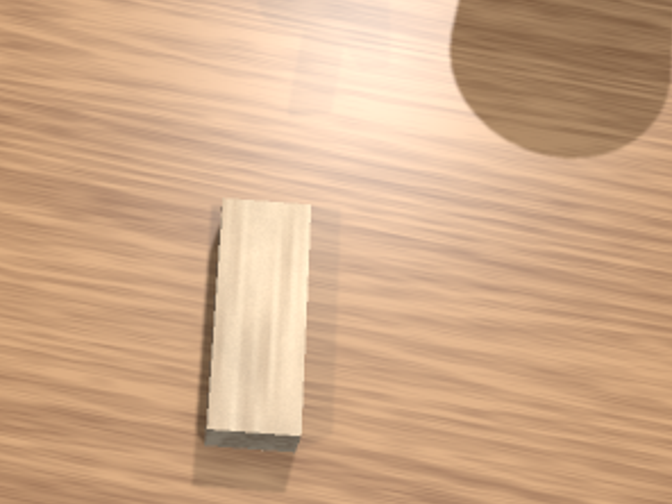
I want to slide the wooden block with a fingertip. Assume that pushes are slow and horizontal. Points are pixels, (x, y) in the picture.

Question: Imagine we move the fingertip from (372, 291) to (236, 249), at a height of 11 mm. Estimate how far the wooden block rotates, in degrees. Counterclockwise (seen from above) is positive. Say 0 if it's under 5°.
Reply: 41
